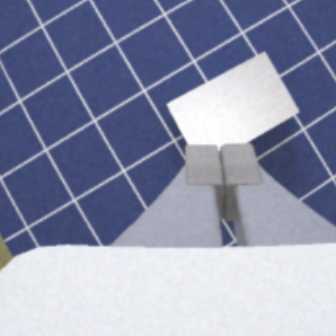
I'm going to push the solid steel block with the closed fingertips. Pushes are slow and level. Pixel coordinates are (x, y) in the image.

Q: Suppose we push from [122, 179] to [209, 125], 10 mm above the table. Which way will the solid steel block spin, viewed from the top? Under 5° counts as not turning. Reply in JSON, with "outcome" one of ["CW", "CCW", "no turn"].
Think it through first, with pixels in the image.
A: In the image, it goes mostly right.
The center of mass is at [231, 111].
The push's line passes through the center of mass.
Pushing right, through the center of mass, slides it with almost no turn.
Answer: {"outcome": "no turn"}
